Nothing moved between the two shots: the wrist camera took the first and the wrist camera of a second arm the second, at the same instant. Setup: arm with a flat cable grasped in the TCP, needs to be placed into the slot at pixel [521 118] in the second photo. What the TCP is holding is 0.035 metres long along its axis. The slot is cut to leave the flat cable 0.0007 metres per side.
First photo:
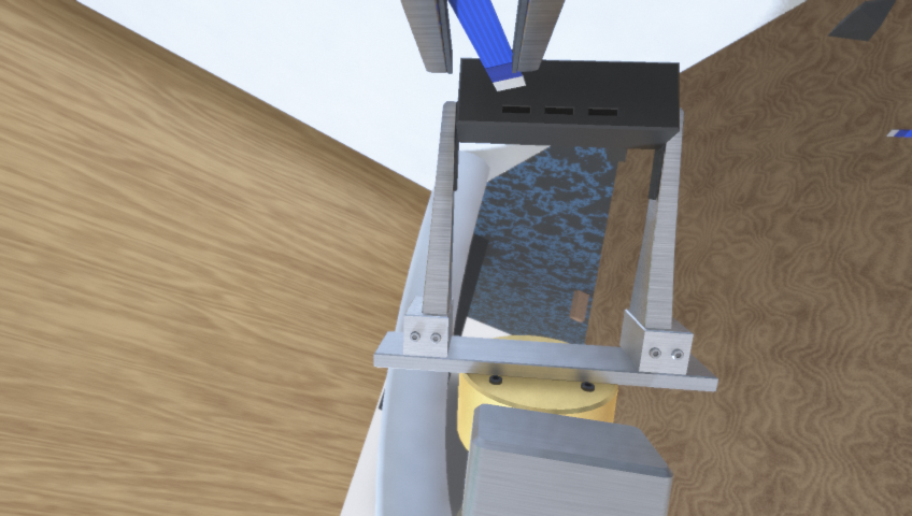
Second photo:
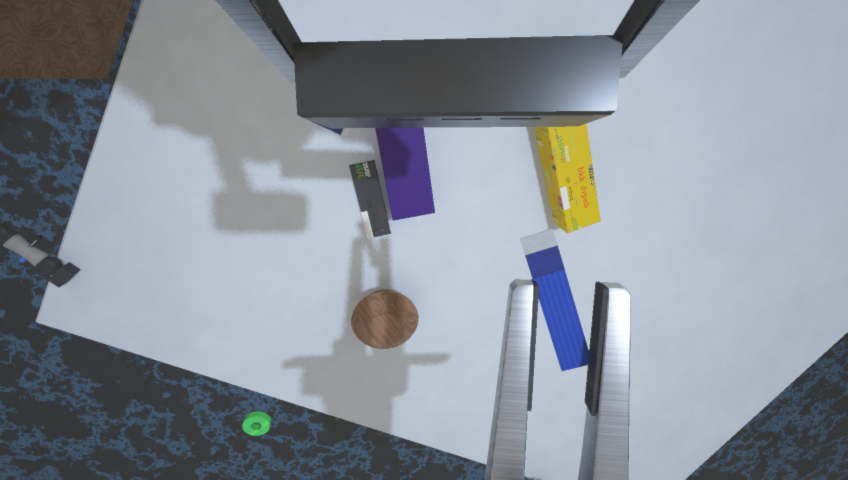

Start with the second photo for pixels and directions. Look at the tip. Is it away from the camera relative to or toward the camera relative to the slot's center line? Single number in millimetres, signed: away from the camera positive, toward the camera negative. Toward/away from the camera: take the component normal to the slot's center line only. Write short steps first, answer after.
The second photo: tip at (536, 233), slot at (521, 118)
The first photo: tip at (511, 87), slot at (516, 109)
Let g be the gap along the axis, d the offset away from the second photo's camera, and s the offset to the right in the second photo
s ≈ 4.6 mm
In the second photo it looks 25.0 mm out along the axis: 0.99 g + 0.13 d = 25.0
In the first photo it looks 5.1 mm out along the axis: 0.46 g + 0.84 d - 0.28 s = 5.1
Solving: g = 26.1 mm, d = -6.7 mm
So: -6.7
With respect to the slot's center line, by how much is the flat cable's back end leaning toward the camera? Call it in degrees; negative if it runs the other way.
-6
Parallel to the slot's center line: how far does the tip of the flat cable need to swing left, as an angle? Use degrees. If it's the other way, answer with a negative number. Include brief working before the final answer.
Tip at (536, 233)
30 mm back along its center line: (571, 349)
If it were straight, that would be at (529, 356)
The difference has a component of 42.7 px right
At about 4.4 px/mm, that's 42.7 / 4.4 = 9.7 mm
Its back end leans asin(9.7 / 30) = 19° that way, so its tip points left
So: -19
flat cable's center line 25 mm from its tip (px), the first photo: (478, 19)
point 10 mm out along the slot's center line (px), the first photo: (519, 93)
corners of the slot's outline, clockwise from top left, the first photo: (502, 105), (530, 106), (530, 112), (502, 111)
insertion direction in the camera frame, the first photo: [0.06, 0.12, 0.99]
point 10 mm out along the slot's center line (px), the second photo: (519, 162)
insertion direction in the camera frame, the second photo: [0.00, -0.98, -0.18]
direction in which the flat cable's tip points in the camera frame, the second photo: [-0.34, -0.93, -0.17]
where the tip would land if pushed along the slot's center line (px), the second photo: (542, 113)
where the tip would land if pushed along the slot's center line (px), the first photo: (505, 130)
